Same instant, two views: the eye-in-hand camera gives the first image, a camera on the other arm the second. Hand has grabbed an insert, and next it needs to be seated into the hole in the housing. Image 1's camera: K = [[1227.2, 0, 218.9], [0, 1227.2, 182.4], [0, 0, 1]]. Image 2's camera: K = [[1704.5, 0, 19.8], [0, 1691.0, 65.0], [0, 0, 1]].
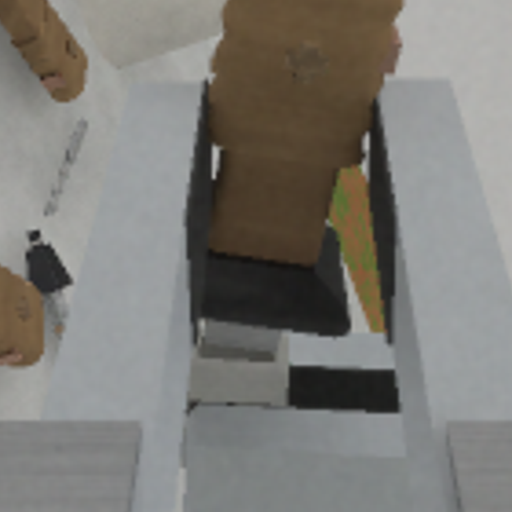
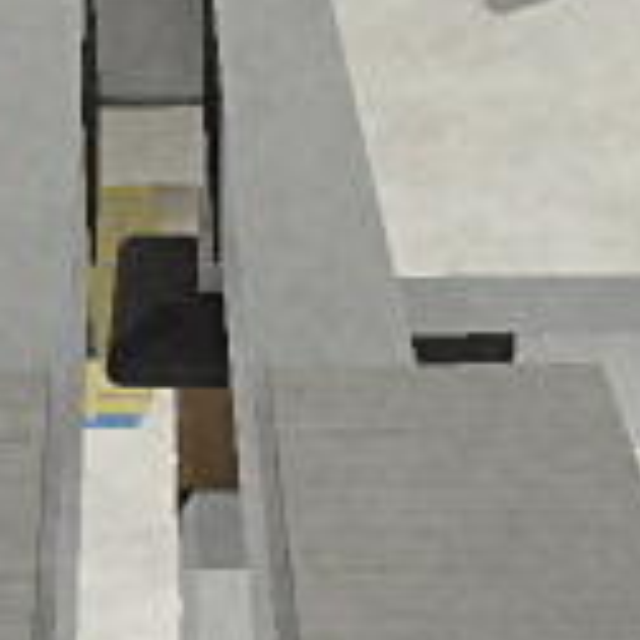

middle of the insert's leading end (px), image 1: [240, 338]
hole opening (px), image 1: [238, 349]
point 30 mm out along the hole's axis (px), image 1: [249, 194]
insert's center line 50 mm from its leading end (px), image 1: [301, 54]
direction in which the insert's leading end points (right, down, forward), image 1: [-0.16, 0.86, 0.49]
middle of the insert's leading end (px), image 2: [220, 200]
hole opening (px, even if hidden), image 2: [152, 142]
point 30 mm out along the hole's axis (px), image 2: [157, 361]
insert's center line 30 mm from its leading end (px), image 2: [224, 429]
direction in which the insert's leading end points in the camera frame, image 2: [-0.06, -0.93, -0.36]
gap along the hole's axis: 0.8 cm
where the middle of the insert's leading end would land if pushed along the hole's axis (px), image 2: [220, 141]
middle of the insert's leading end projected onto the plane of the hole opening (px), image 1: [237, 376]

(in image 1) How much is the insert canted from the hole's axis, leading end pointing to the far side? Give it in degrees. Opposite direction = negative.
0

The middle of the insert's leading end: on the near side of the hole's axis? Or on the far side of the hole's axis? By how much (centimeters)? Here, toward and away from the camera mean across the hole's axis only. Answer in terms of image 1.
near side, 0.7 cm

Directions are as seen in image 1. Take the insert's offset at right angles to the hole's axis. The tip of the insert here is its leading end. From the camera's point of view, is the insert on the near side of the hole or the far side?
The near side.

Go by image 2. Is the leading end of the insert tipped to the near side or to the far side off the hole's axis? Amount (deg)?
far side, 7 deg

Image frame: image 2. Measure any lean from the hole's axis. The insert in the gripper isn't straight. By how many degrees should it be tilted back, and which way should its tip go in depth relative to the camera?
7°, tip toward the camera
